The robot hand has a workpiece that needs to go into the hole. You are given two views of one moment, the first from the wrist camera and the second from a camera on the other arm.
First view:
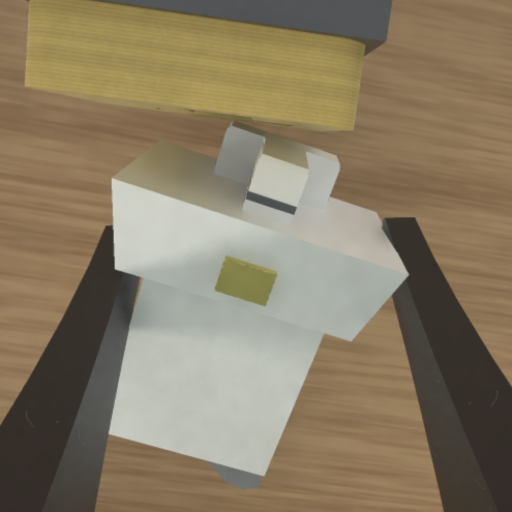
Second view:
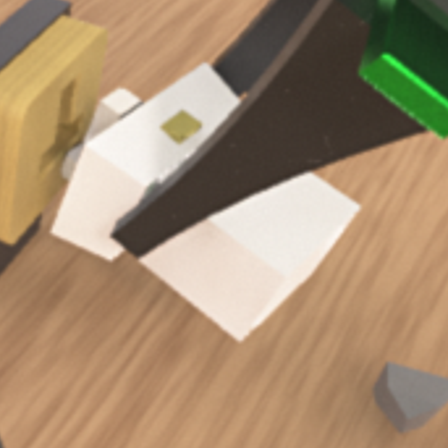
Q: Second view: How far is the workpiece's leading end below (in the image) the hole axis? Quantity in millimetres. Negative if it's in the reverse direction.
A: -2
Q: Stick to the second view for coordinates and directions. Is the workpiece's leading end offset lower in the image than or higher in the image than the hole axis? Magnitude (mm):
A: higher, 2 mm
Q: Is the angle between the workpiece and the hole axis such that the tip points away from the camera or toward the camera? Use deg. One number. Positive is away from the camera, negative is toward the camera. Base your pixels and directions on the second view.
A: 2.7
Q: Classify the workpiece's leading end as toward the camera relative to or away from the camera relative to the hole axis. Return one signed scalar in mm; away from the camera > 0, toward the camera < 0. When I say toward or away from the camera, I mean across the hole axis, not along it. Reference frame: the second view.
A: 15
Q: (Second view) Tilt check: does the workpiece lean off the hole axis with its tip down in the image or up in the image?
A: up
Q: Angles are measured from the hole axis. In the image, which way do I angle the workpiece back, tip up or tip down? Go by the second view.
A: Tip down
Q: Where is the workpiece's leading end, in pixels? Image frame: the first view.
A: (285, 148)
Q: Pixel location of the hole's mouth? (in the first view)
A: (222, 115)
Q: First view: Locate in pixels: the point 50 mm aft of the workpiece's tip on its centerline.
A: (215, 349)
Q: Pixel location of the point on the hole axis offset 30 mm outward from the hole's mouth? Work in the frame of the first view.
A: (205, 270)
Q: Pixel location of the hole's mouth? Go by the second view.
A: (65, 121)
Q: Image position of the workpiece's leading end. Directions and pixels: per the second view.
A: (98, 124)
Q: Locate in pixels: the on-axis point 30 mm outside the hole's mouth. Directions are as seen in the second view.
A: (167, 160)
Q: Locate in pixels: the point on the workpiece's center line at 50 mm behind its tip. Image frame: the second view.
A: (242, 231)
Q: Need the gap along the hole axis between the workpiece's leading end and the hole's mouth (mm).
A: 5 mm
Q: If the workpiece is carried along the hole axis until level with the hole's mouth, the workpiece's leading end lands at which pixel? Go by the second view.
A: (83, 119)
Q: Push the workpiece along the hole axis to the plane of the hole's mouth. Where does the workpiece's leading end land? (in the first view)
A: (288, 125)
